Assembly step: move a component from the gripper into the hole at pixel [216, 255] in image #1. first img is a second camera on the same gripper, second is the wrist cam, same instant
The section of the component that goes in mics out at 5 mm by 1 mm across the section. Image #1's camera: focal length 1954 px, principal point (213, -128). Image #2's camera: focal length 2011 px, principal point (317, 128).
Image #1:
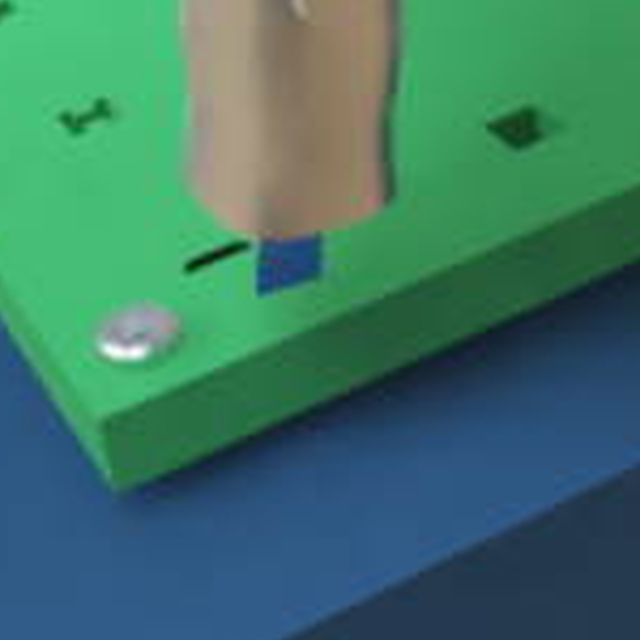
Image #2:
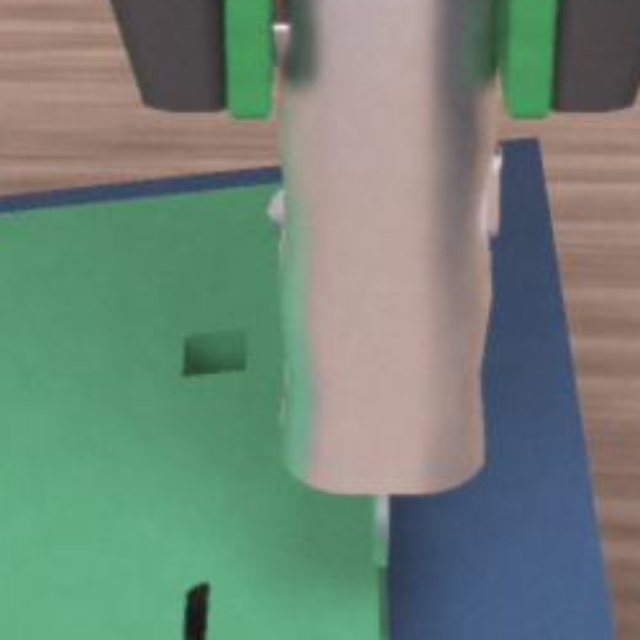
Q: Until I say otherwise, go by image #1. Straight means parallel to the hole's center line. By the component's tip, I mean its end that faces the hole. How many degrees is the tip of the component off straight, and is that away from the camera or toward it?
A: 5°, away from the camera
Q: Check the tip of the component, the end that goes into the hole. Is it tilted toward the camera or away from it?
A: Away from it
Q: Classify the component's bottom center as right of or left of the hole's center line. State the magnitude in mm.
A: 4 mm right
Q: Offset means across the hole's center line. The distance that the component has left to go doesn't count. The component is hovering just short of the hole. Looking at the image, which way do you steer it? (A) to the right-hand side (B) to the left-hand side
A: B
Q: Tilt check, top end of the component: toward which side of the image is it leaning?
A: Right
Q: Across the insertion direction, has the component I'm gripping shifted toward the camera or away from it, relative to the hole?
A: It has shifted toward the camera.
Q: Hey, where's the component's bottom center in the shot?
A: (286, 283)
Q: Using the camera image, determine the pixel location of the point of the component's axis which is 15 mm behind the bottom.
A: (290, 93)
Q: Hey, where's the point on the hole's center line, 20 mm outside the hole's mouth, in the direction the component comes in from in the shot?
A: (164, 16)
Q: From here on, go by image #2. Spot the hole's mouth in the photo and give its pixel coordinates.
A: (196, 613)
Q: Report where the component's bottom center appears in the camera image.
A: (379, 544)
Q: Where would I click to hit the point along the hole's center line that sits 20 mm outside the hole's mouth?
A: (141, 390)
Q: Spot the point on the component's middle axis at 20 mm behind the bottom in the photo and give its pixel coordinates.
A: (384, 280)
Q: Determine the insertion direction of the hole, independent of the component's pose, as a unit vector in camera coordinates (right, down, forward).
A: [0.14, 0.82, 0.55]
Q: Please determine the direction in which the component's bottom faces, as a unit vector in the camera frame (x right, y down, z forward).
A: [0.00, 0.90, 0.44]
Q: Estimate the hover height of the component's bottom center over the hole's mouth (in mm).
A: 5
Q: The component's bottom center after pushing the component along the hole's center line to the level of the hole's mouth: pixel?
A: (387, 593)
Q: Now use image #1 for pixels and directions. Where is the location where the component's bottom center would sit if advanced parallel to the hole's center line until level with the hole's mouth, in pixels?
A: (297, 339)
